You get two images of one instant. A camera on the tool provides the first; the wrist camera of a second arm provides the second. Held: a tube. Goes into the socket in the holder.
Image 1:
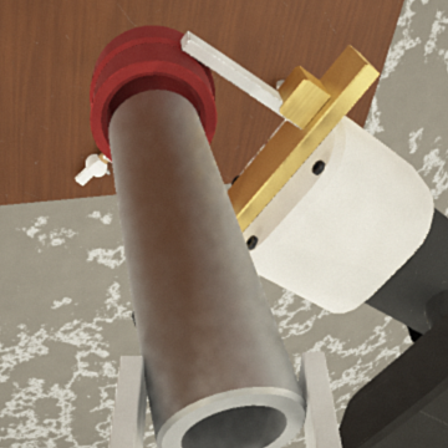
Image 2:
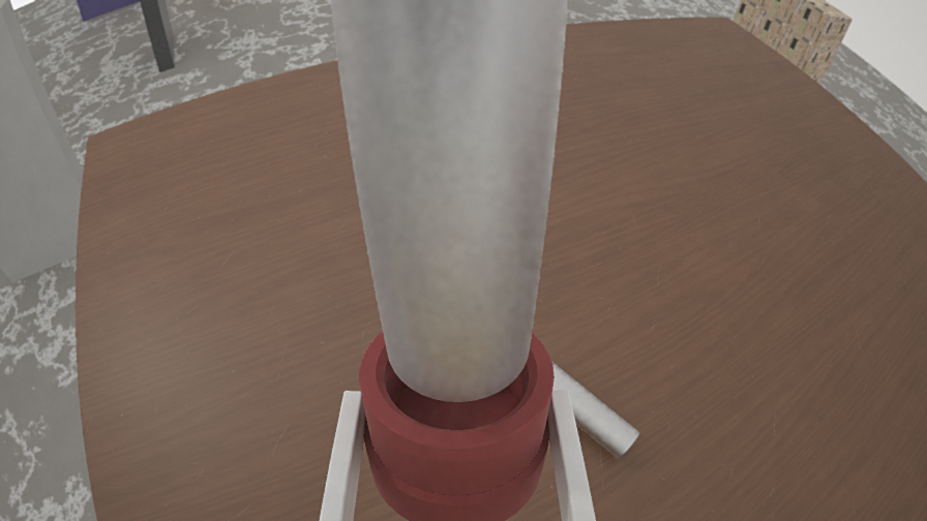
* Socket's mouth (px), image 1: (153, 121)
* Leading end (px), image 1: (154, 130)
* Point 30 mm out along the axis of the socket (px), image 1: (156, 171)
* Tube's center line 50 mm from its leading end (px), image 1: (184, 248)
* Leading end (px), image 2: (458, 341)
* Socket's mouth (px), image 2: (456, 366)
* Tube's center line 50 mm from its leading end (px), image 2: (451, 78)
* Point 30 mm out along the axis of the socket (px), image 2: (456, 233)
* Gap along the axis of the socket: 7 mm
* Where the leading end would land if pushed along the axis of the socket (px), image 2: (458, 366)
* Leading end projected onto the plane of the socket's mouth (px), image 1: (154, 120)
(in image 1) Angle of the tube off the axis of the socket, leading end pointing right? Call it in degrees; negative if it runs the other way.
-5.9
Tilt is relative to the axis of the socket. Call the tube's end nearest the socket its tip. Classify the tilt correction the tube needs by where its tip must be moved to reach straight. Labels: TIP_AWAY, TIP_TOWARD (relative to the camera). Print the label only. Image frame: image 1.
TIP_AWAY
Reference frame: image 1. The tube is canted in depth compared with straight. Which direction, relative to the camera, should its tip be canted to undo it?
Away from the camera
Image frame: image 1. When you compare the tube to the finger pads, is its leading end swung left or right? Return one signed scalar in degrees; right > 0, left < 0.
-11.7
